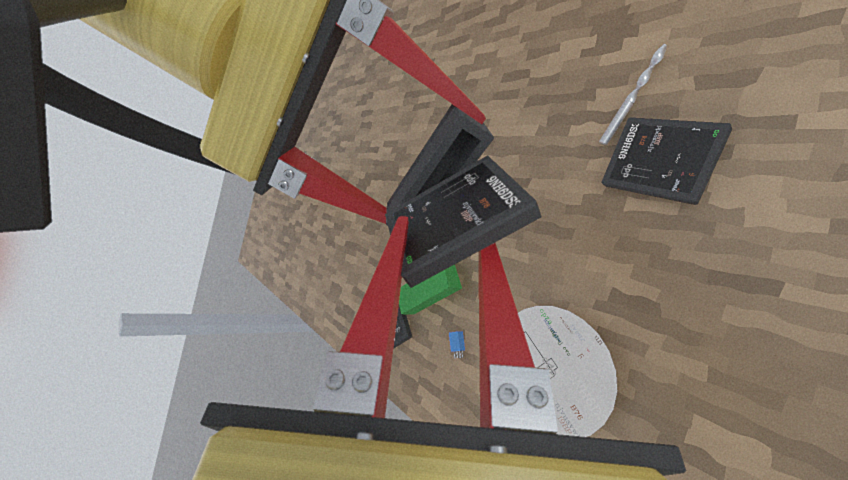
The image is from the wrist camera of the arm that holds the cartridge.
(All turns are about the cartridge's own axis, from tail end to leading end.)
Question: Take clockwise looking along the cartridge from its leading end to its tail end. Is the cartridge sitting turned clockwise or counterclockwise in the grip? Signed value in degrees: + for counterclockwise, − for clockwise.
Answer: -28
